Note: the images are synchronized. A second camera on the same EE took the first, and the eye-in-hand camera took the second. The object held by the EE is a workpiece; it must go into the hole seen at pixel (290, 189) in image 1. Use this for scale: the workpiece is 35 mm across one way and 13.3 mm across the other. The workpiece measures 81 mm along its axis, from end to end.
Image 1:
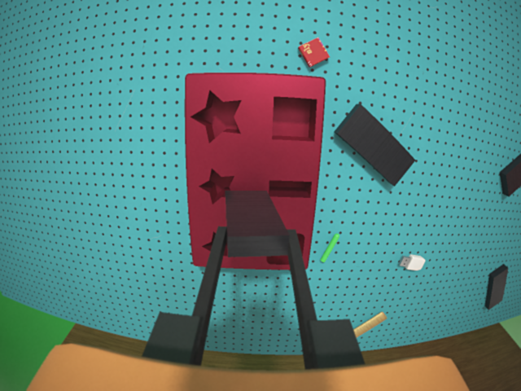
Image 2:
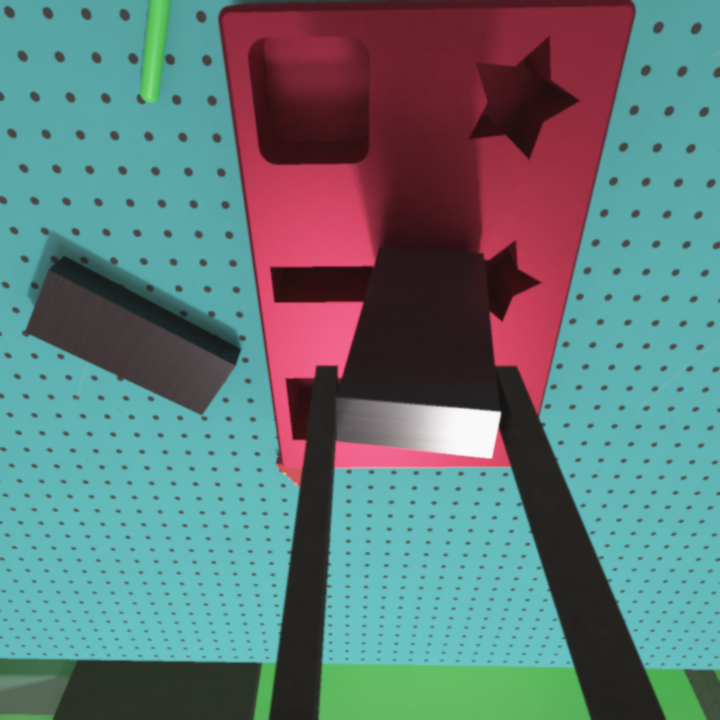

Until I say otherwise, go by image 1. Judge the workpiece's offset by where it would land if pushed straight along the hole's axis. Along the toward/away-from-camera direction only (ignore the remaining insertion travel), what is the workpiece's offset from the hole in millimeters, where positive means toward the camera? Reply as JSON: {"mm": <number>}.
{"mm": -3.2}

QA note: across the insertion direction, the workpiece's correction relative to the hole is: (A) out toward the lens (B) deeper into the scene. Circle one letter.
A

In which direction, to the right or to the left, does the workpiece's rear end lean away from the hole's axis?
Right

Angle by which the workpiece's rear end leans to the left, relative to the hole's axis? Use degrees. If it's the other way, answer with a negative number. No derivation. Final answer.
-8

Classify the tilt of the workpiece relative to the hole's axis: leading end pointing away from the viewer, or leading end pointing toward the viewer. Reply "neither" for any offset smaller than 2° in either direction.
neither

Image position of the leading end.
(245, 198)

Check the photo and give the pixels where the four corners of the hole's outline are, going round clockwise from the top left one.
(269, 180), (311, 181), (310, 197), (268, 196)

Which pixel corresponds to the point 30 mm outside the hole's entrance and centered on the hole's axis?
(294, 201)

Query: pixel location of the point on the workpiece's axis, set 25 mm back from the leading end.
(248, 209)

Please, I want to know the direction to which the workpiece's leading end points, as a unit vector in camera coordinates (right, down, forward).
[-0.14, -0.33, 0.93]

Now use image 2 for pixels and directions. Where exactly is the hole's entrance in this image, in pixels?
(322, 284)

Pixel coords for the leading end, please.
(429, 268)

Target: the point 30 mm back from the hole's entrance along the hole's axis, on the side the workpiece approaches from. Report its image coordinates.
(316, 329)

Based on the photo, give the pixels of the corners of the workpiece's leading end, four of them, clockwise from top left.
(378, 247), (483, 253), (478, 288), (378, 282)

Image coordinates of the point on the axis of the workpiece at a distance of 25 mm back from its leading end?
(426, 303)

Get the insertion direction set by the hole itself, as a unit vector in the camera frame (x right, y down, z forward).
[0.01, -0.58, 0.82]

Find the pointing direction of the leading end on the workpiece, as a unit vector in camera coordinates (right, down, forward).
[0.15, -0.57, 0.81]

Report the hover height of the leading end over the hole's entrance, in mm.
3.7 mm

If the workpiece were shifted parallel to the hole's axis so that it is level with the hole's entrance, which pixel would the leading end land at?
(428, 263)

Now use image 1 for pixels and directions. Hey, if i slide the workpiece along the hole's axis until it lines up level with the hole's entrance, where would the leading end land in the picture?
(245, 196)
